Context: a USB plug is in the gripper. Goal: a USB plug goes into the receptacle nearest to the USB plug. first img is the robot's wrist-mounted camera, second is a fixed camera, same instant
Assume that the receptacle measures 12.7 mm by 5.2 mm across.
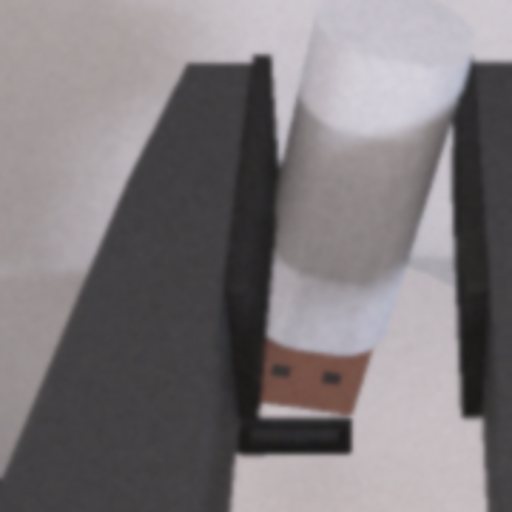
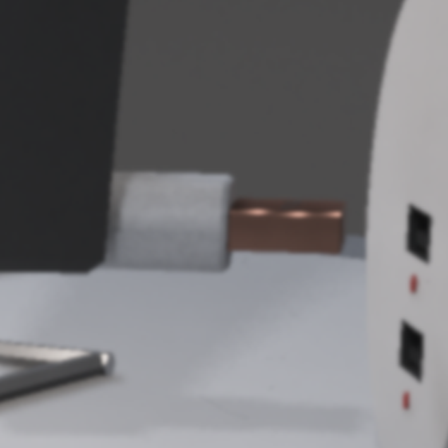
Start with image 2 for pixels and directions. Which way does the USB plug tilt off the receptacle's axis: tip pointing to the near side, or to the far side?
Near side
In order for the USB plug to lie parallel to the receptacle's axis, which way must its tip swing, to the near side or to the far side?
Far side
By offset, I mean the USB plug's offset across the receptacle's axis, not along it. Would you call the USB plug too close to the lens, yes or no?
No
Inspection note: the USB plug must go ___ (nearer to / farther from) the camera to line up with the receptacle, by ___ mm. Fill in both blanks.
Nearer to, 0.6 mm
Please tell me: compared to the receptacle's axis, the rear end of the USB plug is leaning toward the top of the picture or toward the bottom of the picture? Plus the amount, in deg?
1° up
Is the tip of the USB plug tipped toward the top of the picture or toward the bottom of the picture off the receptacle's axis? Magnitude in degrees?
1° down
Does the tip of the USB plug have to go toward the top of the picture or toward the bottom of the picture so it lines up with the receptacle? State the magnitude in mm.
0.5 mm down
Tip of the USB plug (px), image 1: [297, 393]
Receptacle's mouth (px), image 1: [294, 436]
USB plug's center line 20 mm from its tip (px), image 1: [333, 261]
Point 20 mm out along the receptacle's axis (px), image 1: [285, 311]
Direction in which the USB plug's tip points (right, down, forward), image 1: [-0.21, 0.76, 0.62]
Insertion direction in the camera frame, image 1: [0.00, 0.77, 0.64]
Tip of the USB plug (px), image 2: [344, 227]
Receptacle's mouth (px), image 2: [418, 233]
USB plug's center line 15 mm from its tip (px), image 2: [202, 223]
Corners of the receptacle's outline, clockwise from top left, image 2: [408, 202], [432, 216], [429, 265], [405, 250]
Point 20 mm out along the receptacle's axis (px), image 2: [229, 230]
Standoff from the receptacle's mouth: 7.7 mm
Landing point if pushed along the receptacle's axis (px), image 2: [417, 228]
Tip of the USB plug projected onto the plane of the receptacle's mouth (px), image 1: [301, 439]
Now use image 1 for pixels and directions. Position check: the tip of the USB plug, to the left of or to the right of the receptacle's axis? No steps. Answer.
Right
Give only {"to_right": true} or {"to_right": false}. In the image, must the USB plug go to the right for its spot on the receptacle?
{"to_right": false}
